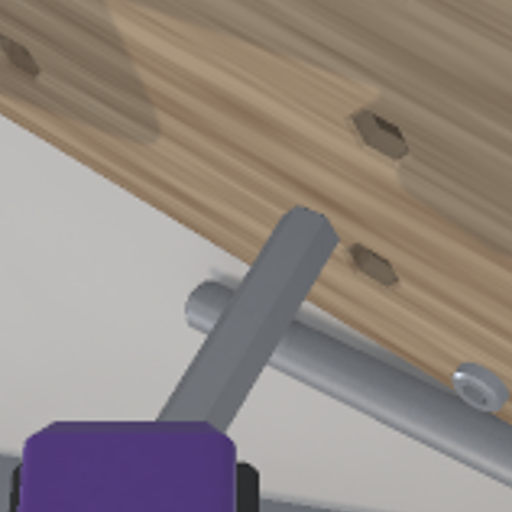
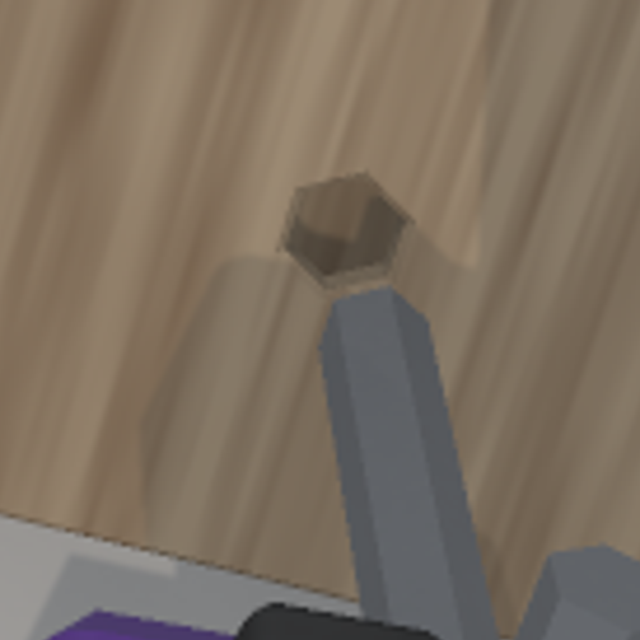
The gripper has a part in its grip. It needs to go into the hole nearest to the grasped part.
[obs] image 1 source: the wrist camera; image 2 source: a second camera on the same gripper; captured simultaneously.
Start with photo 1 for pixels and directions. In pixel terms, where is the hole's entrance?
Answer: (378, 138)
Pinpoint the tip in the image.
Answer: (312, 225)
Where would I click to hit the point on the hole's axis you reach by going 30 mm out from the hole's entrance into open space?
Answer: (157, 407)
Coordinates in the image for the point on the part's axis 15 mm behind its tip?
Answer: (225, 368)
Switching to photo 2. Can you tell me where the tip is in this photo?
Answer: (372, 329)
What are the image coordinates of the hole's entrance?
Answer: (345, 237)
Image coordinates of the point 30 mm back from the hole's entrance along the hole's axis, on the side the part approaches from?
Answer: (385, 478)
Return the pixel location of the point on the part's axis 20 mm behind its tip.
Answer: (420, 581)
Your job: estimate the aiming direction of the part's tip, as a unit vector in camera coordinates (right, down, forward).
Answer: [-0.17, -0.49, 0.86]
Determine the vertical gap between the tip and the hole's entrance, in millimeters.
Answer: 10 mm
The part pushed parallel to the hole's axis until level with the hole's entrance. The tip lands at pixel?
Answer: (359, 255)
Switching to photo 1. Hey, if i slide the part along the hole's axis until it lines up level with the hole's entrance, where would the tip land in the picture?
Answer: (385, 136)
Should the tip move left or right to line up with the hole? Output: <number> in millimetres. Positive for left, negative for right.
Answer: 0
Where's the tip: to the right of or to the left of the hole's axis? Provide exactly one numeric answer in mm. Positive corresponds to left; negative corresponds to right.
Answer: 0
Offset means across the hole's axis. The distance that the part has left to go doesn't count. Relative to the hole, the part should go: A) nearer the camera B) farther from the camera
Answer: B
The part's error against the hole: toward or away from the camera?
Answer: Toward
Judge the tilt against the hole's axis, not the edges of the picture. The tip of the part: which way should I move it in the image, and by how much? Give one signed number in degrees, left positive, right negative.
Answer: -7°
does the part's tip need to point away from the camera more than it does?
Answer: no
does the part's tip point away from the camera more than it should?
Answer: yes
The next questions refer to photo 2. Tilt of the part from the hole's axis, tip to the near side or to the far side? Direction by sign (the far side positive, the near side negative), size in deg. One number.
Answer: -10
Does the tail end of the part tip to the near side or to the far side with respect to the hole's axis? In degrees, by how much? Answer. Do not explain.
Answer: far side, 10 degrees
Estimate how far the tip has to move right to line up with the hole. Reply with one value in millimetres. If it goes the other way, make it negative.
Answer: -1
